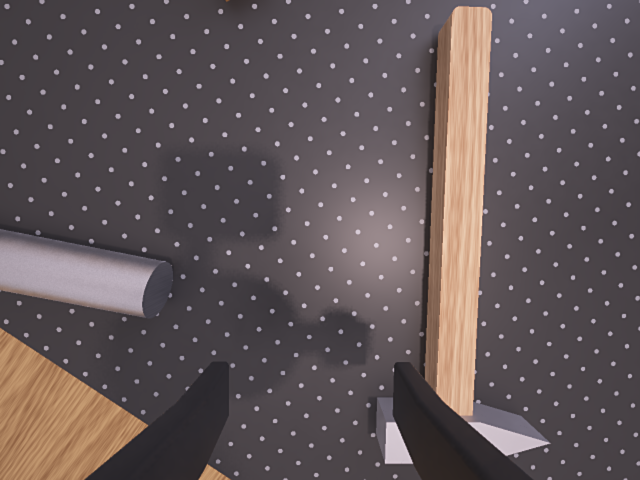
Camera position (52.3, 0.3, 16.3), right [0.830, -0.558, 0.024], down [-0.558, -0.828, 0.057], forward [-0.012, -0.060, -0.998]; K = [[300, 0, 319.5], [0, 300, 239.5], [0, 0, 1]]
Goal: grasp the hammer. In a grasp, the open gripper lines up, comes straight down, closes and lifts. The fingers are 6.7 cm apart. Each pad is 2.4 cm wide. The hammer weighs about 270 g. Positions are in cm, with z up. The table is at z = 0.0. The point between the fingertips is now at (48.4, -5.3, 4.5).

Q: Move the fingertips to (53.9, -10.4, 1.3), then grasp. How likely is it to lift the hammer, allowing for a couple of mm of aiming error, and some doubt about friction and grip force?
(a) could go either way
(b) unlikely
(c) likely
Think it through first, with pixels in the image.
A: Open fingertips: (389, 376) and (516, 376)
Their height above the table: 1.3 cm
Way in: clear.
The fingers overlap it by 0.3 cm from their tips.
Width at the pads: 1.8 cm
Once gripped, the pads press on it head-on.
Weight: about 270 g
Center of mass: (444, 400), 1.5 cm horizontally from the middle of where it's gripped
The pads can hold that.
Answer: c

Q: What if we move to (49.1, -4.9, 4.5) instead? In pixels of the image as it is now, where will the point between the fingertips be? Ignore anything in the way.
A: (319, 372)

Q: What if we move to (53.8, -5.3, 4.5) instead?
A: (422, 316)

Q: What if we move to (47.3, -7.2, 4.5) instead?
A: (315, 442)

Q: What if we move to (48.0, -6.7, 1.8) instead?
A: (320, 386)
